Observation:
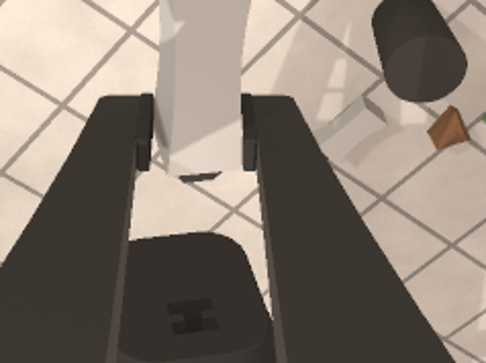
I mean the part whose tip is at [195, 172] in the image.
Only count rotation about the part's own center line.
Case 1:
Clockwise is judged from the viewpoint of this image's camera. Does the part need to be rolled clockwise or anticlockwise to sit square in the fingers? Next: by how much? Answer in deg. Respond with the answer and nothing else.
12 degrees clockwise

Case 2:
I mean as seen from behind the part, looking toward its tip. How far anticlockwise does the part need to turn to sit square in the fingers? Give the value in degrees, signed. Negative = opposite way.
-12

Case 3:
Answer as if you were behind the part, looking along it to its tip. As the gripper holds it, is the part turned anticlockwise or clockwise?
Anticlockwise
